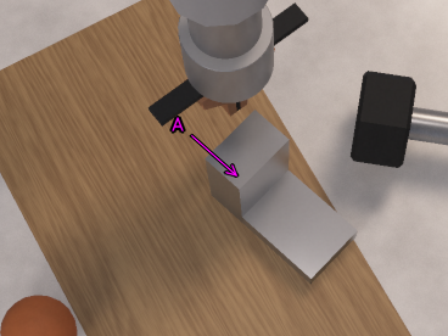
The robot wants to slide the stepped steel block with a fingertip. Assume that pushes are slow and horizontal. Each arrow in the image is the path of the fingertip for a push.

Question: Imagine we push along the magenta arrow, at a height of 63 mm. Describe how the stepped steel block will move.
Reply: It slides, and turns counterclockwise by about 10° (seen from above).
